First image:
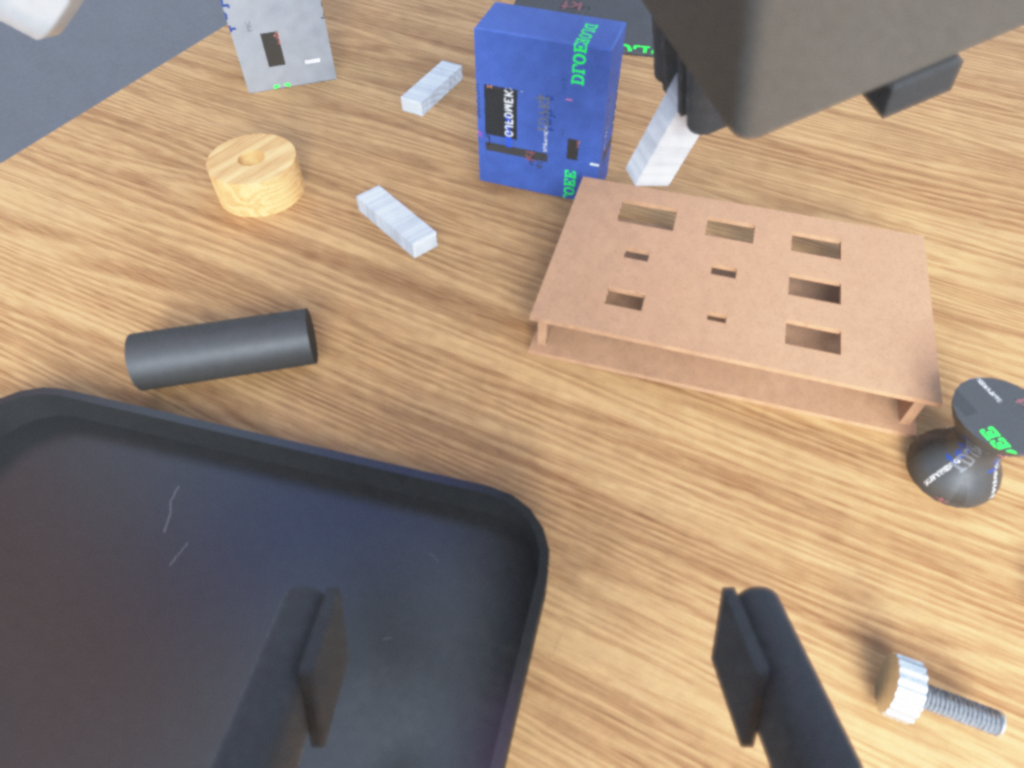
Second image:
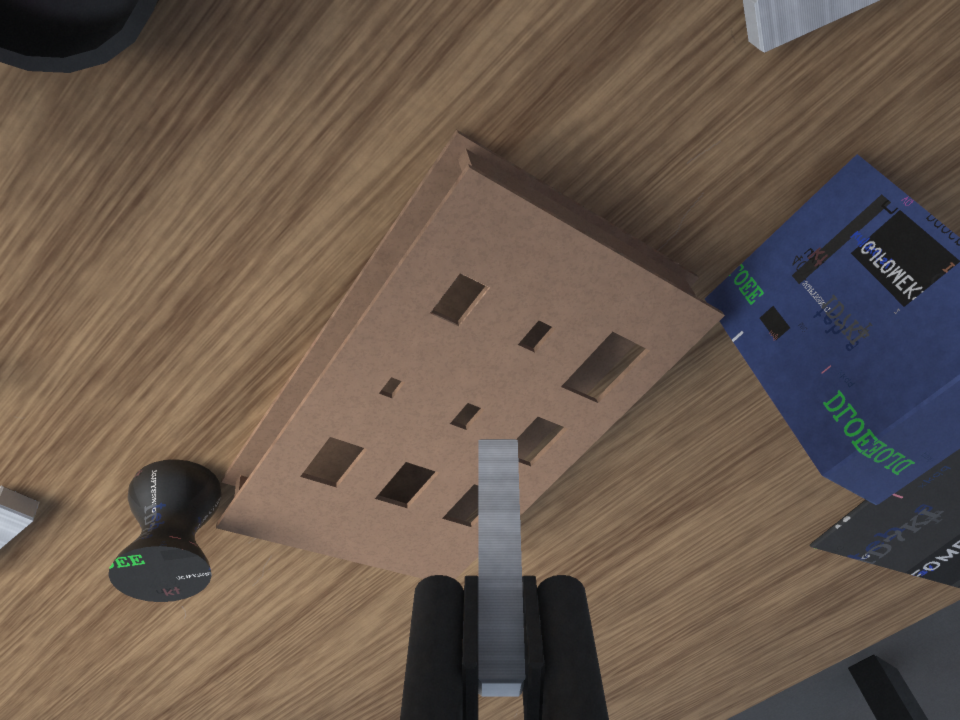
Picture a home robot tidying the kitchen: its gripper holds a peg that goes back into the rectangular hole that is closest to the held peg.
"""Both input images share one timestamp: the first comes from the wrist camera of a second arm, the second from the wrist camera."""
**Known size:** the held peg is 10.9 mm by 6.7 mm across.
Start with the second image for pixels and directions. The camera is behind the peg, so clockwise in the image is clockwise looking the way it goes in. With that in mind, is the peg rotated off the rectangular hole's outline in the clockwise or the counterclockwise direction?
It's rotated off in the counterclockwise direction.
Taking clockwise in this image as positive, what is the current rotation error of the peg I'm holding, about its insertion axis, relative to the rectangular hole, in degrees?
-36°
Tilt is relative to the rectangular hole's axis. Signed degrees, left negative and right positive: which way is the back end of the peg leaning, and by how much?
-12°
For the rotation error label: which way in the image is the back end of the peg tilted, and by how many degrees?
Left, 12°
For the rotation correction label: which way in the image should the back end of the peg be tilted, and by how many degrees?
Right, 12°
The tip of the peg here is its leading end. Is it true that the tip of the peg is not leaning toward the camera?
No
